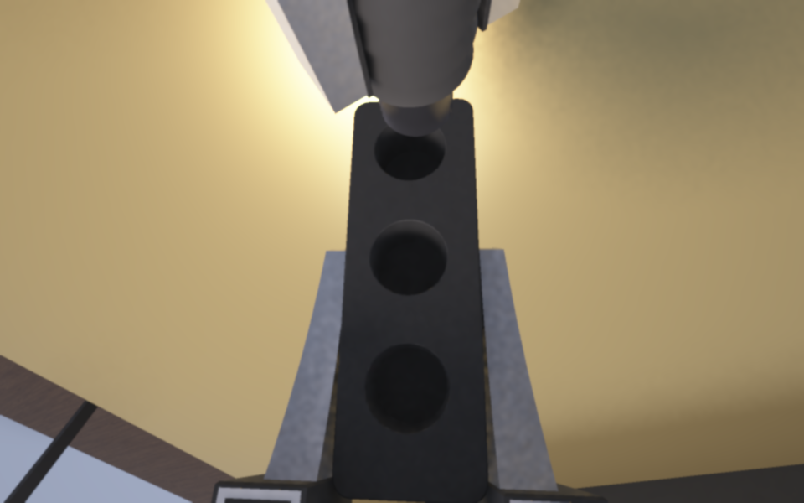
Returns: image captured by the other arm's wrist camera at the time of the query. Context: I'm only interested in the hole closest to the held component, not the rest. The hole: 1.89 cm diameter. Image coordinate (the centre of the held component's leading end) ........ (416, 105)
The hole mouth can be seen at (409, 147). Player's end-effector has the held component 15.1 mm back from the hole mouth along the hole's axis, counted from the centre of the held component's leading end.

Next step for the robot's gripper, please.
Tilt the held component's rear end 5° farther from the camera, pivoting on its leading end. Move the held component 2.6 mm left and 1.6 mm closer to the camera. Then push it straight in.

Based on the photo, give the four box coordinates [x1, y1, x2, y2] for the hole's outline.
[375, 117, 445, 179]

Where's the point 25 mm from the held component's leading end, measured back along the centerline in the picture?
(409, 21)

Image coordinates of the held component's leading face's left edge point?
(383, 109)

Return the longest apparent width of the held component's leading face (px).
68 px

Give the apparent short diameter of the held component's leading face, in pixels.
61 px

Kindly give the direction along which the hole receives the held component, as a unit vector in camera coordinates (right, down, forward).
[0.08, 0.29, 0.95]

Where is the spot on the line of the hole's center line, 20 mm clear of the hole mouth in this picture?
(404, 98)

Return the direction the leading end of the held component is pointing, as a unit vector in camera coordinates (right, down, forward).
[0.08, 0.21, 0.97]

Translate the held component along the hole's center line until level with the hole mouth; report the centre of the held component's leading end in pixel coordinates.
(419, 141)
